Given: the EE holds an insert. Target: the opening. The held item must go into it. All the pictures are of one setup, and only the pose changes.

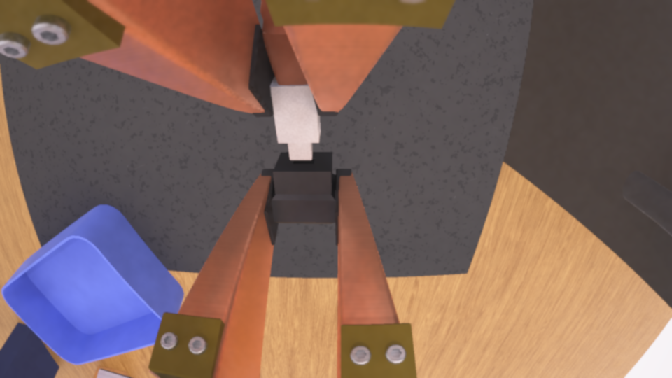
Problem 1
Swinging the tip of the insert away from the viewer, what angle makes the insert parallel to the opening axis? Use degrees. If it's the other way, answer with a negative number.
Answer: -15
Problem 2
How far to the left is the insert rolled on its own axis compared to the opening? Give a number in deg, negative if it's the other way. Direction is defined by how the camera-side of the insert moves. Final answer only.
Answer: 1
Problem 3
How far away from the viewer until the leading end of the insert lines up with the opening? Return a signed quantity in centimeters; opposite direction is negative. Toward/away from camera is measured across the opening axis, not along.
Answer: 0.69
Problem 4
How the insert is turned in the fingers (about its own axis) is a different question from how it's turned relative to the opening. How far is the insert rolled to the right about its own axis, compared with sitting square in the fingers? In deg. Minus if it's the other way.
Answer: 0
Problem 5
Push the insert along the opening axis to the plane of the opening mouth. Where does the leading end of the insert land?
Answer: x=302, y=168
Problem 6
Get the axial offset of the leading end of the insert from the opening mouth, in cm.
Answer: 0.52 cm

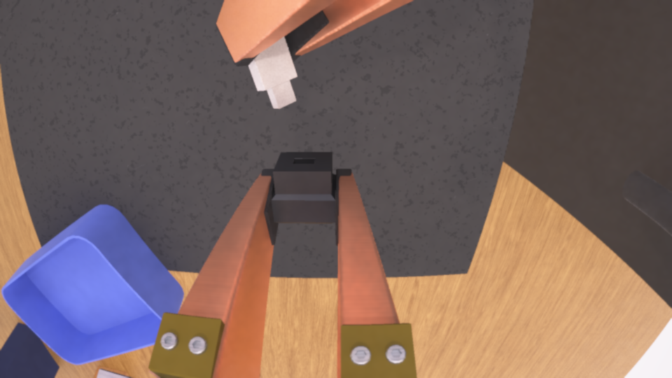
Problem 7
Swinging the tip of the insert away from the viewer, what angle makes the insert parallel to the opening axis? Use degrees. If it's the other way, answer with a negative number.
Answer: 3
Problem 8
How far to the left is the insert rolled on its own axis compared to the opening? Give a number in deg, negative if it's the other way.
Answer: -39
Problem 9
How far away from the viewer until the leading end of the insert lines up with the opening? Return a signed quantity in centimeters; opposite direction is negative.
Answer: -0.49
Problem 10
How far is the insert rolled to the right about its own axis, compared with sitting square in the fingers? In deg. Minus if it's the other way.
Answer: -19
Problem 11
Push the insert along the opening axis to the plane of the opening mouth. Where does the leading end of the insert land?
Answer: x=288, y=157
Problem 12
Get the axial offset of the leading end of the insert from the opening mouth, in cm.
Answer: 2.24 cm

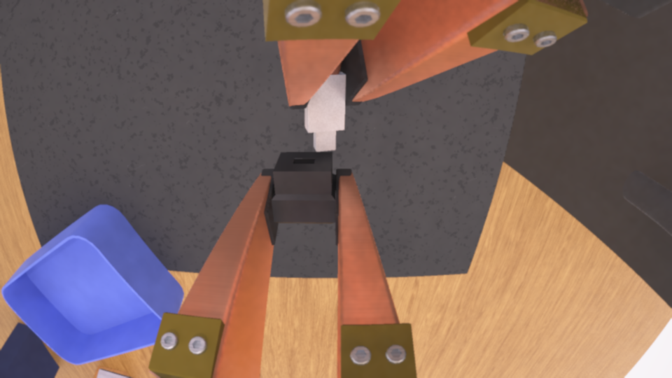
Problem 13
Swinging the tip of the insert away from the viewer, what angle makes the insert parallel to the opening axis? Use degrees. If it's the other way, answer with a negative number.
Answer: 0
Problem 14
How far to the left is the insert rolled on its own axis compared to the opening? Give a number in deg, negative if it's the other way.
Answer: -16
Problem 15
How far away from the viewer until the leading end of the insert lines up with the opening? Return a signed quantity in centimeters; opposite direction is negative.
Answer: -0.50
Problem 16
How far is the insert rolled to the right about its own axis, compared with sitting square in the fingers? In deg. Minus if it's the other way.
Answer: 0
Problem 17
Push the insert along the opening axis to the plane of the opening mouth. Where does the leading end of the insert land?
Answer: x=324, y=155
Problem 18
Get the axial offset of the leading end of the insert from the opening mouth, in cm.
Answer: 0.29 cm

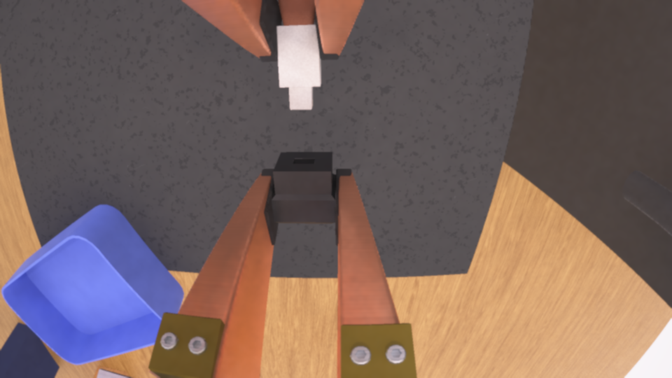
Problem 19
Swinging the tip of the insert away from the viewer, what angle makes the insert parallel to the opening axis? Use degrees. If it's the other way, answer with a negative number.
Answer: 0
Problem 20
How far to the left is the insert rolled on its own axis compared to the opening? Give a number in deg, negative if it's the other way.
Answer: 0
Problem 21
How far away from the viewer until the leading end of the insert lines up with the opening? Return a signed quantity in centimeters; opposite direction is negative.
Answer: 0.00
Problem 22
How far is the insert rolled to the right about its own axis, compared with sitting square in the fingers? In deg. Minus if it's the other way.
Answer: 0
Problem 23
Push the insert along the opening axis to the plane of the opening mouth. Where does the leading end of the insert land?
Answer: x=304, y=161
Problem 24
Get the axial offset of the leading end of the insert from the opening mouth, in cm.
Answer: 2.20 cm

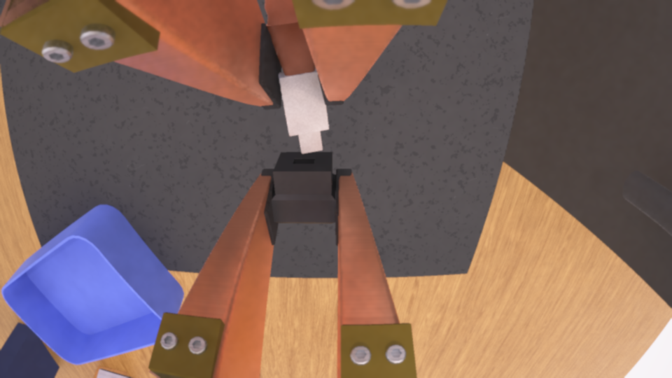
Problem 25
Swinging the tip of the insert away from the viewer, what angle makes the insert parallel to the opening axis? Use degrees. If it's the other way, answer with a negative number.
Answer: -7
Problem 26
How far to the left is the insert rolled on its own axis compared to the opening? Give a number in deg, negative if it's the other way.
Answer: -11
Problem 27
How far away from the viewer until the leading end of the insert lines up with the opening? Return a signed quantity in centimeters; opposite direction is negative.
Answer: 0.28
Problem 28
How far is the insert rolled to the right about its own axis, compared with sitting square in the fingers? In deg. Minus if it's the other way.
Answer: 11
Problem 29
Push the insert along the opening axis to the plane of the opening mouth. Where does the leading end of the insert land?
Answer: x=312, y=163
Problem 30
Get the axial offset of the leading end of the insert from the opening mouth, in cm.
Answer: 0.61 cm

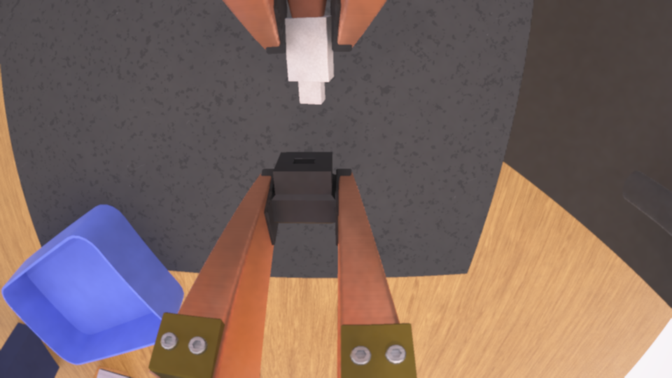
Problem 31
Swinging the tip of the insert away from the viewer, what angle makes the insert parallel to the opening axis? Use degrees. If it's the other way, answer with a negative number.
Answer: -6
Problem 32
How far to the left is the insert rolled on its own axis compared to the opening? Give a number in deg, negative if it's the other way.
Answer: 13
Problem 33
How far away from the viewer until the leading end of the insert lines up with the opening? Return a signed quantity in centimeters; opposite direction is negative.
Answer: 0.33
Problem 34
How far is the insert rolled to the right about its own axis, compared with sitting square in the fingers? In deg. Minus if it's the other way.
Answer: -18
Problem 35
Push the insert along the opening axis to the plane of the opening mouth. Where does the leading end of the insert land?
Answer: x=314, y=163
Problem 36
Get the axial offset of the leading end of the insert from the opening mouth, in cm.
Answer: 2.50 cm

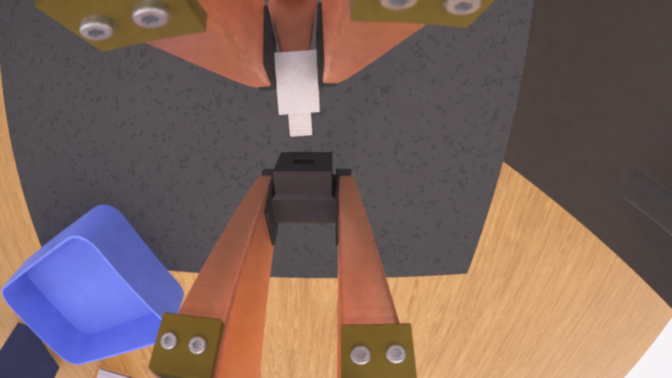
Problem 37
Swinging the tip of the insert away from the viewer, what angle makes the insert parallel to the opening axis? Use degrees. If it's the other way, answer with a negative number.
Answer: 3
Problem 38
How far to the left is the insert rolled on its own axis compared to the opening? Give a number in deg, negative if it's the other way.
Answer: -6
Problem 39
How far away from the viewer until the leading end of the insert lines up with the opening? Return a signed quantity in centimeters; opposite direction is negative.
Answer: 0.36
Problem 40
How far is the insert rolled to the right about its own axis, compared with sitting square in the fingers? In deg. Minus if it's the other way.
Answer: 0
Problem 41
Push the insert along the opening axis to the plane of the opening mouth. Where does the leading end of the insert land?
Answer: x=302, y=164
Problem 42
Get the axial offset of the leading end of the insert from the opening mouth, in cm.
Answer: 1.28 cm
